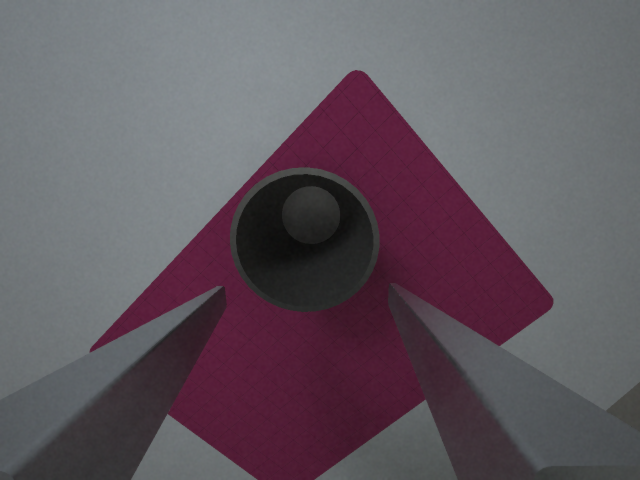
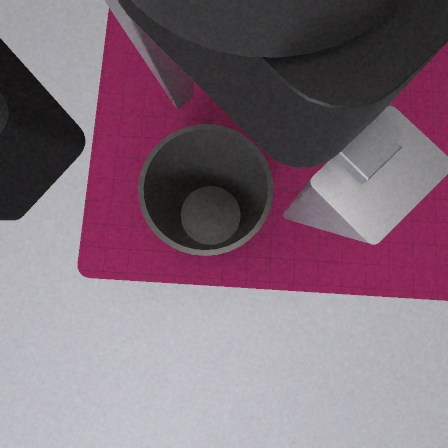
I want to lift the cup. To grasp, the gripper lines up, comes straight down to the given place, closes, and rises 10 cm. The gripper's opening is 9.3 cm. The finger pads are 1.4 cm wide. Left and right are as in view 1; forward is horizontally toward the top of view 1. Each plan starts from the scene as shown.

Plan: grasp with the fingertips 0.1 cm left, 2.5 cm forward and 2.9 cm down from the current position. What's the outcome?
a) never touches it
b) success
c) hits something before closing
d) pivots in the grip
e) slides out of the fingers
b

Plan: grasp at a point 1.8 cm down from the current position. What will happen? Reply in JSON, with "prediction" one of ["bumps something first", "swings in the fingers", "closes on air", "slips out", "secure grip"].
{"prediction": "slips out"}

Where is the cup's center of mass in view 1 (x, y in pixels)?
(308, 225)

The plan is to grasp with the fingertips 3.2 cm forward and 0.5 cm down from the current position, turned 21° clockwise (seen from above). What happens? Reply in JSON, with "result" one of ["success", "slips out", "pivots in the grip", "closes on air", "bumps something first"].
{"result": "closes on air"}

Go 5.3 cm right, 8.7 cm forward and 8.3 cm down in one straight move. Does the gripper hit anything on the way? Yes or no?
Yes

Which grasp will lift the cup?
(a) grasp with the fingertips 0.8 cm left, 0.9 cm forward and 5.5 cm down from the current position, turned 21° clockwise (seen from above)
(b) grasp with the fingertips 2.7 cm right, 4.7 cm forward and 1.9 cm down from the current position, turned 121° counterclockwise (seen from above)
(a)
